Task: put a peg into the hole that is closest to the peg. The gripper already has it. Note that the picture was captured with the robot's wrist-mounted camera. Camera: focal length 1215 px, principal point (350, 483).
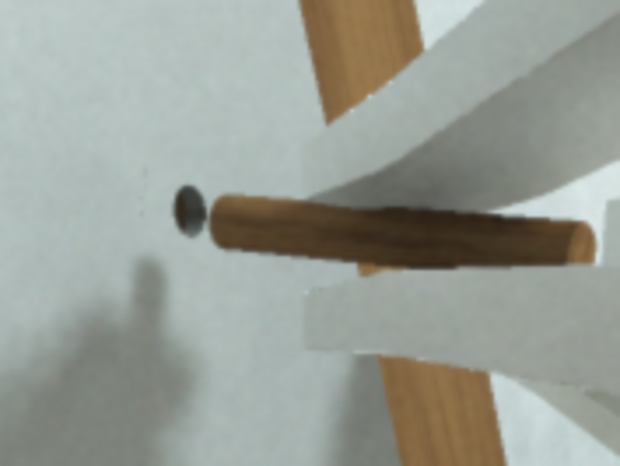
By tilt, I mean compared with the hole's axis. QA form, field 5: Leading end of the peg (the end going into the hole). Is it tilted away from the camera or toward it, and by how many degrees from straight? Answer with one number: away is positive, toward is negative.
2°
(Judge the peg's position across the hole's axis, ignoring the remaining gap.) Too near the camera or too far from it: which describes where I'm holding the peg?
Too near the camera.
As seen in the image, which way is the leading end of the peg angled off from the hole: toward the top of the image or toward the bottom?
top
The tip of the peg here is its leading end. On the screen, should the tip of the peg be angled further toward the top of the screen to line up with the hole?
No
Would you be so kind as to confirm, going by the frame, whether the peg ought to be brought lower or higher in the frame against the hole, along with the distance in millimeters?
Higher, 1.6 mm
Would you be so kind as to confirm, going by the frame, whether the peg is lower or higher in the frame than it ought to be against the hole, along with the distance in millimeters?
Lower, 1.6 mm
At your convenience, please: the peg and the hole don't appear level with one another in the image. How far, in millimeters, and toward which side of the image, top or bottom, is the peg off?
Toward the bottom, 1.6 mm
